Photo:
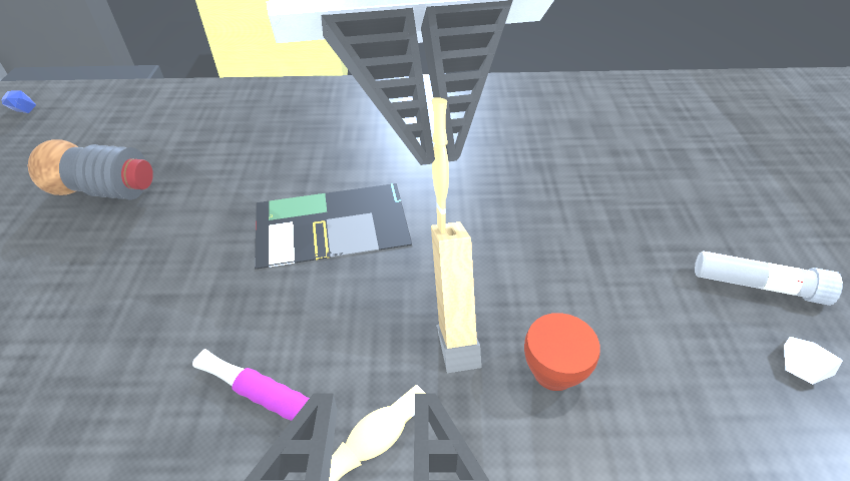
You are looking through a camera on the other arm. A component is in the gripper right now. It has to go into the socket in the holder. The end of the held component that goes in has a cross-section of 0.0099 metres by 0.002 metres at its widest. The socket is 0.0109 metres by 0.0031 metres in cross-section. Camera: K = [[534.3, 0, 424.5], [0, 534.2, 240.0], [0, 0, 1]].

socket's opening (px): [450, 230]
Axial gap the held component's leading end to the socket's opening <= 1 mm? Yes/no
yes
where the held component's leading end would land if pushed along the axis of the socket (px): [441, 230]
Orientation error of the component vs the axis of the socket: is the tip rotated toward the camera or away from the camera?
away
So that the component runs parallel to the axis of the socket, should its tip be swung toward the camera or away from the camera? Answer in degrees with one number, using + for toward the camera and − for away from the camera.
5.0
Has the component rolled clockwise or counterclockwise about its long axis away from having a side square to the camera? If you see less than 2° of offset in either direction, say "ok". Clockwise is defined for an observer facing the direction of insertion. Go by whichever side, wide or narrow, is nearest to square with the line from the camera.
counterclockwise
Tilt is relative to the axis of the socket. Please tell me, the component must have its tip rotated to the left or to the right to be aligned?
To the right.
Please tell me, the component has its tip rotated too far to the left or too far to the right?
Too far to the left.
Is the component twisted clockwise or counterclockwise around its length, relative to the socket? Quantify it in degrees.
counterclockwise, 2.9°
